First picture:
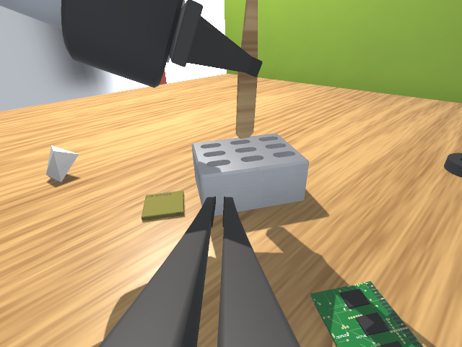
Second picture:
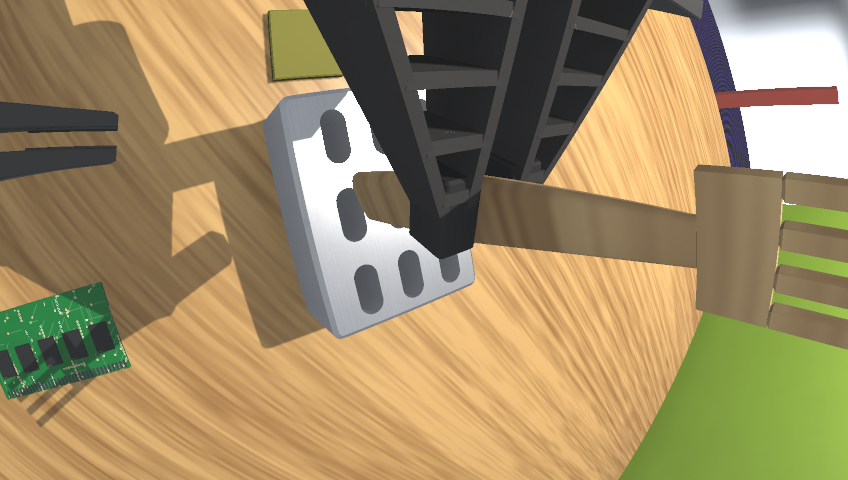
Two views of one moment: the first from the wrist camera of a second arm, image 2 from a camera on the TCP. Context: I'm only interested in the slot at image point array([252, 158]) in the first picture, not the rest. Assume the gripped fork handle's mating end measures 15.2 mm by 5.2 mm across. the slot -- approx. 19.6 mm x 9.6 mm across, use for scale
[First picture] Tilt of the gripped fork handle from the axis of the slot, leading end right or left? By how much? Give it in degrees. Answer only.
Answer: 3° left

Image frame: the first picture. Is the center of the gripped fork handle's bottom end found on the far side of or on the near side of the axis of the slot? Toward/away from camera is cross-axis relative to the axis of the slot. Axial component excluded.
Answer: near side

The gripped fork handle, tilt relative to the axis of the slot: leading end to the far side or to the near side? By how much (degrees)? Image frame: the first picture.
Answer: 1° to the near side

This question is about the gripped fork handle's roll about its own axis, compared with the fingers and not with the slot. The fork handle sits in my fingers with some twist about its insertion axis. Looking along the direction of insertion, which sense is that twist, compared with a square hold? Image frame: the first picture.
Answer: Counterclockwise

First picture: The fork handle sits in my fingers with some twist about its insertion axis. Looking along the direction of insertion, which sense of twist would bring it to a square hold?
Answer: Clockwise

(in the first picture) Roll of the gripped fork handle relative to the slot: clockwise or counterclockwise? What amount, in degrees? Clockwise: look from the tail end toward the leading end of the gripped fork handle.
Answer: 13° counterclockwise

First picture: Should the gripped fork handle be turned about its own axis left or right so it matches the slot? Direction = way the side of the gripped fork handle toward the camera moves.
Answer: left
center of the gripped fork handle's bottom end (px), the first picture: (244, 137)
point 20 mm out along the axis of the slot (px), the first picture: (252, 135)
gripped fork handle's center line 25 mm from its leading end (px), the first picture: (246, 105)
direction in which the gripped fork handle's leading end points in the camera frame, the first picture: [-0.02, 0.88, 0.47]
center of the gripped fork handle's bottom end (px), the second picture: (361, 195)
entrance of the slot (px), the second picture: (351, 215)
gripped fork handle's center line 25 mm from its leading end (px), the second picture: (402, 200)
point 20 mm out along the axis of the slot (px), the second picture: (375, 217)
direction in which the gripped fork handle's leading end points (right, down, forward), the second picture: [-0.54, -0.15, 0.83]
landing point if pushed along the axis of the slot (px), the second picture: (338, 196)
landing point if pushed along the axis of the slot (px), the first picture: (244, 161)
